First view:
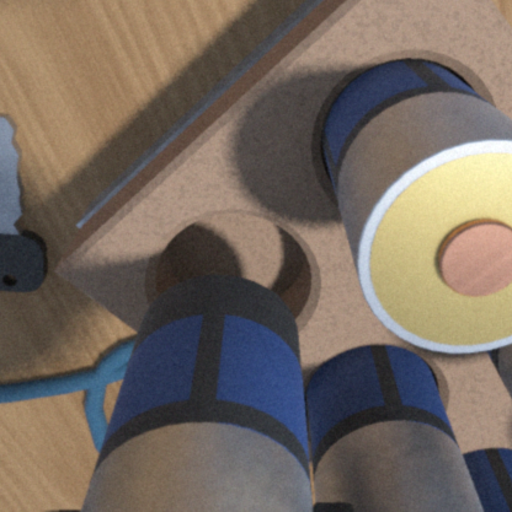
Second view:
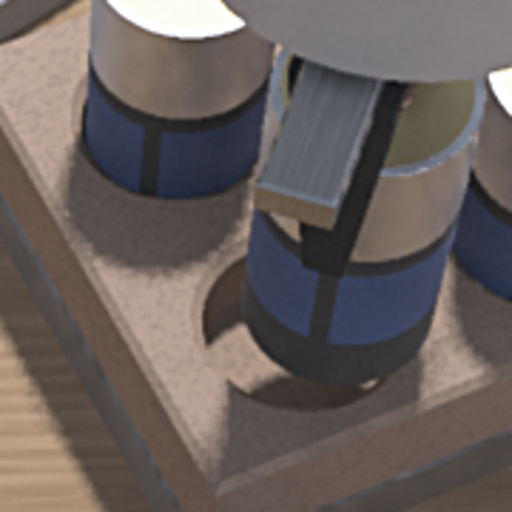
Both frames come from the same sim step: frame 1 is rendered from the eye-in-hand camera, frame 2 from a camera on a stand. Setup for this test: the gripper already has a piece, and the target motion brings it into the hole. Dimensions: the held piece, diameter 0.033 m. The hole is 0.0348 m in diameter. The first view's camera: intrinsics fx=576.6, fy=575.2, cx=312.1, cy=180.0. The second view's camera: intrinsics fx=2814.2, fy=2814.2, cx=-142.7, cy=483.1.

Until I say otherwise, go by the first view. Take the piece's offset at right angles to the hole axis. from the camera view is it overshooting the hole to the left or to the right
to the left
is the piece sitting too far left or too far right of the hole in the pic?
too far left
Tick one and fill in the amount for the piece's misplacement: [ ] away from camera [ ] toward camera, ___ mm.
Away from camera, 6 mm
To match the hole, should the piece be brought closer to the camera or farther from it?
Closer
